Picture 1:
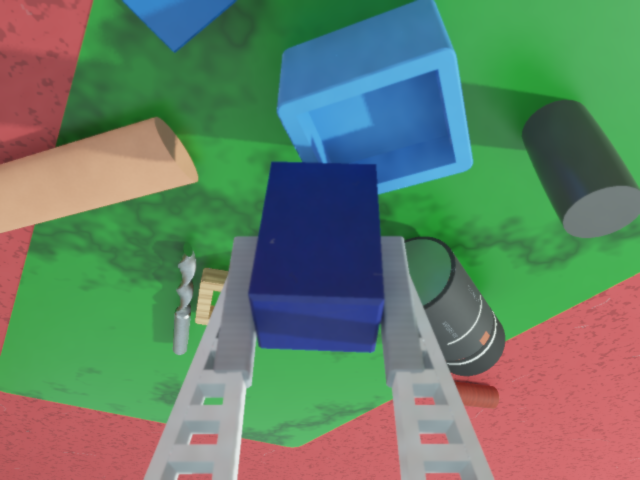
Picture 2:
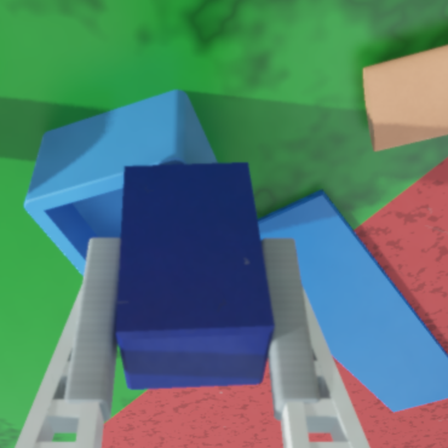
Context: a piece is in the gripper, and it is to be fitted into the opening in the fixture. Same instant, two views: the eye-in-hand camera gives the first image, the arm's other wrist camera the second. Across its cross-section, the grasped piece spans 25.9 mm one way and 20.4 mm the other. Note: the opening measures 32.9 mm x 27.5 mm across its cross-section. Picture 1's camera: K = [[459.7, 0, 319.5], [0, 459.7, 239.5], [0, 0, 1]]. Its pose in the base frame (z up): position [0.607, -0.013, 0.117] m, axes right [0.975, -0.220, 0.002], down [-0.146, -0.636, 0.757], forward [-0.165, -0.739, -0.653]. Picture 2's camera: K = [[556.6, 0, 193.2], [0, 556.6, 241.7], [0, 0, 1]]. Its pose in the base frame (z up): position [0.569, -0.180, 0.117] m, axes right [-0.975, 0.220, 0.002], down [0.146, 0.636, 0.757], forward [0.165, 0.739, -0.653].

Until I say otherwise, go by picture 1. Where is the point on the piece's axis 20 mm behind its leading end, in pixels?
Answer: (320, 248)
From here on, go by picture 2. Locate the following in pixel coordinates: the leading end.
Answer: (186, 195)
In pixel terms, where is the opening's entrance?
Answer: (131, 230)
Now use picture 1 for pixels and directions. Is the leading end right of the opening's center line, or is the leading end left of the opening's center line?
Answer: Left
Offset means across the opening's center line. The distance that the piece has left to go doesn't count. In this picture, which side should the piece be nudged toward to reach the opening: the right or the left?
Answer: It should be nudged toward the right.
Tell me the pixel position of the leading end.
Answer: (323, 191)
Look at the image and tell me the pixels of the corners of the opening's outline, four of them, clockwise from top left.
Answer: (295, 115), (438, 68), (456, 162), (334, 195)
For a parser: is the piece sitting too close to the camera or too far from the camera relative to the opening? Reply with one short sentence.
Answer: It is too far from the camera.
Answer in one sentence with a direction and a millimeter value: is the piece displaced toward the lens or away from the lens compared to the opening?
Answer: It is displaced 13.0 mm away from the lens.
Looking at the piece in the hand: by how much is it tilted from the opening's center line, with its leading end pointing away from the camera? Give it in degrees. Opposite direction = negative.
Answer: 1.1
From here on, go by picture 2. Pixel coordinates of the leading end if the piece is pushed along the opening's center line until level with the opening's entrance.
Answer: (186, 187)
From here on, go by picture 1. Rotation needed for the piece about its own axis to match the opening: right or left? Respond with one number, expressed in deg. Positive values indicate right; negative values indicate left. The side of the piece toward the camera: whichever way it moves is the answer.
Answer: -20.7
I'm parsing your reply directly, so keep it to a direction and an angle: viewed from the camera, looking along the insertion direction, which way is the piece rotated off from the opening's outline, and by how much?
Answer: clockwise 20.7°
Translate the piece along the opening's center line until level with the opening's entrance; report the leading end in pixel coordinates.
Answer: (323, 184)
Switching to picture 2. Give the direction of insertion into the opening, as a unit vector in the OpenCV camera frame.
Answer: [0.00, -0.76, 0.65]
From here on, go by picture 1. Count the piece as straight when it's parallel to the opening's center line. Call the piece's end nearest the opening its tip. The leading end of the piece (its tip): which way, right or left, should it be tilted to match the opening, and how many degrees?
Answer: Left, 2.5°
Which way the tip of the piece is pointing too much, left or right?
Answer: It points too much to the right.
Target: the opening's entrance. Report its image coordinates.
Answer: (379, 140)
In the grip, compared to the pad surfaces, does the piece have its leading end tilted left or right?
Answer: Right
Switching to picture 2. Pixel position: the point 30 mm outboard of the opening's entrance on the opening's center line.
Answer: (121, 336)
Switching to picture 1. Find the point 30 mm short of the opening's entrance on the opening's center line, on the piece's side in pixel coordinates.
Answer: (392, 231)
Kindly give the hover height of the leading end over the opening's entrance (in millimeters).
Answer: 2.5
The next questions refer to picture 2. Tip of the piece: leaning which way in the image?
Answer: Left
